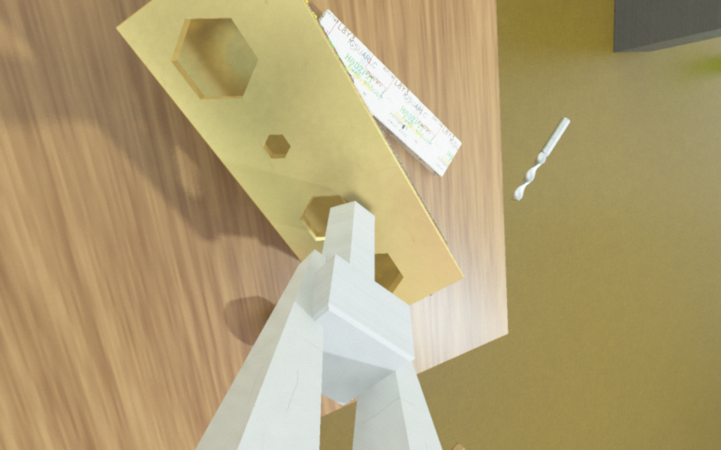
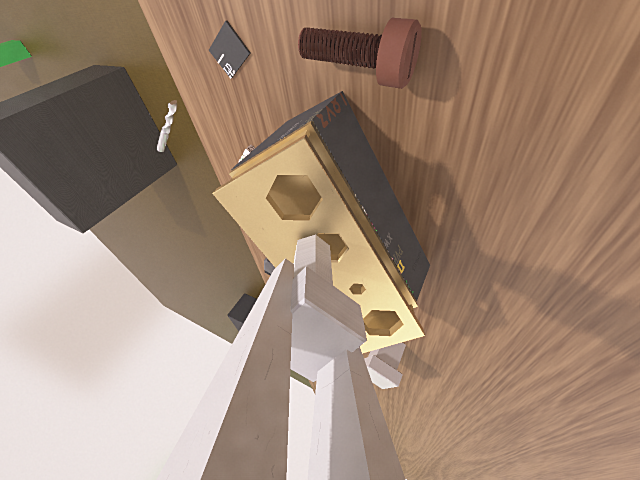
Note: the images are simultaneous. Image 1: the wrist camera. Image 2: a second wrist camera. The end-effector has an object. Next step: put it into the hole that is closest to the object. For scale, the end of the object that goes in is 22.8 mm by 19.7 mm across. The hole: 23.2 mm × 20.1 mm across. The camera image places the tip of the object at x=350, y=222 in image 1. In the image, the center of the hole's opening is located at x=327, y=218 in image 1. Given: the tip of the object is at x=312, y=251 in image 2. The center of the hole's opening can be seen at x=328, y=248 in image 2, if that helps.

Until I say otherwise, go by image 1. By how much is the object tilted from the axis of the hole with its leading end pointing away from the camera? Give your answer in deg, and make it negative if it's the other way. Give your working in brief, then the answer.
Leading end at x=350, y=222
50 mm back along its center line: x=342, y=301
If it were straight, that would be at x=355, y=286
The difference has a component of 15.7 px away from the camera
At about 2.44 px/mm, that's 15.7 / 2.44 = 6.4 mm
Its back end leans asin(6.4 / 50) = 7° that way, so its leading end points toward the camera
Answer: -7
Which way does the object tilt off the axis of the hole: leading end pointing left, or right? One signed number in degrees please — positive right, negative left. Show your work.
Leading end at x=350, y=222
50 mm back along its center line: x=342, y=301
If it were straight, that would be at x=355, y=286
The difference has a component of 12.9 px left
At about 2.96 px/mm, that's 12.9 / 2.96 = 4.4 mm
Its back end leans asin(4.4 / 50) = 5° that way, so its leading end points right
Answer: +5
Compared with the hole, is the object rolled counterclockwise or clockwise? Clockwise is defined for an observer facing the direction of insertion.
Counterclockwise
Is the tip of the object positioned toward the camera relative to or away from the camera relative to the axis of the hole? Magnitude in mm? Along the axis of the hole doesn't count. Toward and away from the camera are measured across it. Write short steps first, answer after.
Image 1: leading end at x=350, y=222, hole at x=327, y=218
Image 2: leading end at x=312, y=251, hole at x=328, y=248
Let g be the gap along the axis, d the offset away from image 1's camera, and s the offset to the right in image 1
s ≈ 10.0 mm
In image 1 it looks 1.5 mm out along the axis: 0.42 g + 0.91 d - 0.06 s = 1.5
In image 2 it looks 2.6 mm out along the axis: 0.59 g - 0.81 d + 0.04 s = 2.6
Solving: g = 4.2 mm, d = 0.4 mm
Answer: Away, 0.4 mm
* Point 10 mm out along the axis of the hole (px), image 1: x=327, y=228
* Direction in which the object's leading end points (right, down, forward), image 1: [0.03, -0.55, 0.84]
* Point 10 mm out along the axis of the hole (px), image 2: x=327, y=258
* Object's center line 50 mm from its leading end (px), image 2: x=310, y=304
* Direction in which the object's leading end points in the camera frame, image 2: [-0.01, -0.46, 0.89]
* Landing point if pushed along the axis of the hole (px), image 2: x=312, y=246
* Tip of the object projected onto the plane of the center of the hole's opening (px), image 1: x=349, y=218
